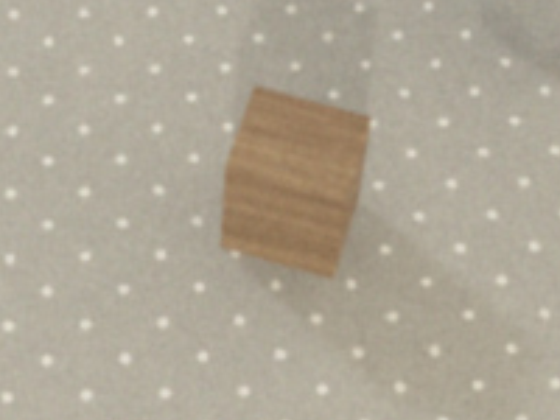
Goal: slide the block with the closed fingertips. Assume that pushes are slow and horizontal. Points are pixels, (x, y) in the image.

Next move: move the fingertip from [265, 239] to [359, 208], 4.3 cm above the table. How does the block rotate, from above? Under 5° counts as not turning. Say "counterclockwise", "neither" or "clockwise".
counterclockwise
